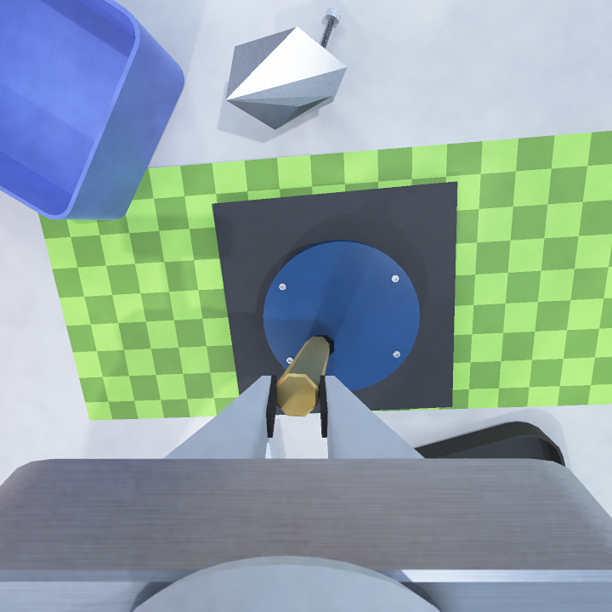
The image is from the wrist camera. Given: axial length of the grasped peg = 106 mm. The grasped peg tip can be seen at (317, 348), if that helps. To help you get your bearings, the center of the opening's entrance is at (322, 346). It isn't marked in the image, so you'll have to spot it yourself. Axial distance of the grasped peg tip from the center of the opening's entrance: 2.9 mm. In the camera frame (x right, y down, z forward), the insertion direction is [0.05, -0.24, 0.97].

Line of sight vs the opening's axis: 21°
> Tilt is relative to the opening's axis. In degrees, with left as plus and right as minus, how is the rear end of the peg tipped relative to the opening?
+4°
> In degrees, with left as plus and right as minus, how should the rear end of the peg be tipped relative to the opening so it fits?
-4°
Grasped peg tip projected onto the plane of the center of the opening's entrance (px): (317, 346)
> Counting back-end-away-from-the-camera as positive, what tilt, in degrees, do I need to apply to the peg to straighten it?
11 degrees
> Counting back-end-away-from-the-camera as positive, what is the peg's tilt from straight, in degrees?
-11 degrees
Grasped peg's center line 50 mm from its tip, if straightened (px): (315, 381)
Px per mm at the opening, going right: 1.4
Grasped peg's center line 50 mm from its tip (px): (310, 364)
